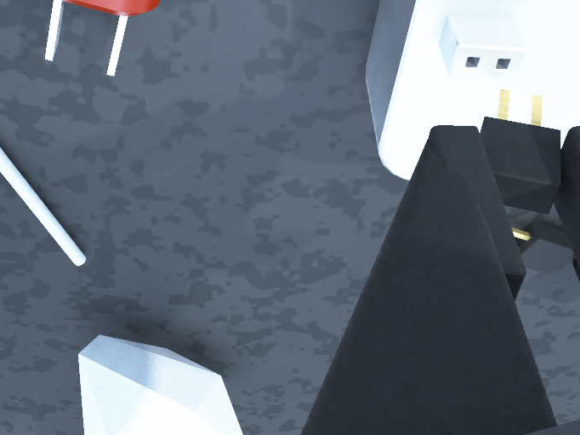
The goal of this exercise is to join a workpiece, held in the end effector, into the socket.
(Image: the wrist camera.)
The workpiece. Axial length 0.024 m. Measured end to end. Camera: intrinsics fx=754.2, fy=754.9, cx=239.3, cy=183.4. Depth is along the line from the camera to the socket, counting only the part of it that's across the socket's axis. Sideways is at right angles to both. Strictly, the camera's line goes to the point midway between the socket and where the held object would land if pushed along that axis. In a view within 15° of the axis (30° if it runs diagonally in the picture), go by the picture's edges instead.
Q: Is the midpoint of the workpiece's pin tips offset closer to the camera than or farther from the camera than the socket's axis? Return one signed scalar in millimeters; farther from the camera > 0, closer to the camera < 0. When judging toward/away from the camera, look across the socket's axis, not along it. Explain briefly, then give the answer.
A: Tip at [520, 96], socket at [488, 64]
Gap along the axis ≈ 3.7 mm
Pushed straight in, it lands at [514, 82]
Its miss has a component of 26.8 px farther from the camera
Scale that way ≈ 4.61 px/mm
Offset = 26.8 / 4.61 = 5.8 mm
Final answer: 5.8
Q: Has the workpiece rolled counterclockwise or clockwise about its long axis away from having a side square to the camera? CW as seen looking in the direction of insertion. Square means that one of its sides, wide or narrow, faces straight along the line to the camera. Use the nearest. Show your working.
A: Across its tip, its midline runs from [499, 92] to [541, 100]
Square to the camera, that would run from [498, 95] to [541, 96]
So it's rolled about 11° clockwise
Final answer: clockwise
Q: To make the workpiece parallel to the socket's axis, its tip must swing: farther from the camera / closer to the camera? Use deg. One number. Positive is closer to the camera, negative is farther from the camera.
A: 9
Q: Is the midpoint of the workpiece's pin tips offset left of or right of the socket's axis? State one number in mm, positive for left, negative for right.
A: -2.8
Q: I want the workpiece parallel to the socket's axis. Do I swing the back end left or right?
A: right
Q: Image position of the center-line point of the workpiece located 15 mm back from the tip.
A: [516, 153]
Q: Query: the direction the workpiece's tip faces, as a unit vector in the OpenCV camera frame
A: [0.30, -0.66, 0.69]
